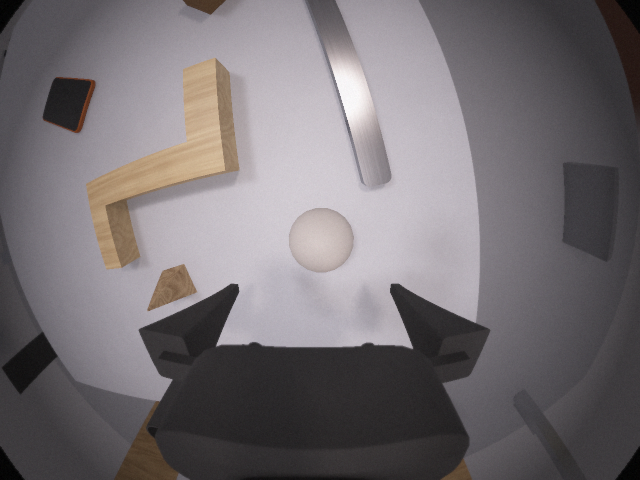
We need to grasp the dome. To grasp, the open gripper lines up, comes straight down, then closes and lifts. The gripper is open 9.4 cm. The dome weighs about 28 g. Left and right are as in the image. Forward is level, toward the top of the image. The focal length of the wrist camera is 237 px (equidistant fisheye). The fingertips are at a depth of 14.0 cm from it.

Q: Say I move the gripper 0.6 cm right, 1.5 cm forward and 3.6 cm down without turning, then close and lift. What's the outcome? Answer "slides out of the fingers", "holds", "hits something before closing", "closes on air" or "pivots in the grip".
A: closes on air

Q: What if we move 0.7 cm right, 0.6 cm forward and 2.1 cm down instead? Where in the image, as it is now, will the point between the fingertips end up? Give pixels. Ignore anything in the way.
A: (325, 267)

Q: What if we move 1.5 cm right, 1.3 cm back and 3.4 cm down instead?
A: (334, 283)

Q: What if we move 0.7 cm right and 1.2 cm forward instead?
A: (325, 271)

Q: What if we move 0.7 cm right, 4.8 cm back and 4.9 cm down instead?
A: (323, 310)

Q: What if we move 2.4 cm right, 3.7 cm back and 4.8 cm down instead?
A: (343, 300)

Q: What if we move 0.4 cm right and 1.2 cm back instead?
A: (320, 305)

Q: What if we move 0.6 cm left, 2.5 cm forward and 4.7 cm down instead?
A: (306, 229)
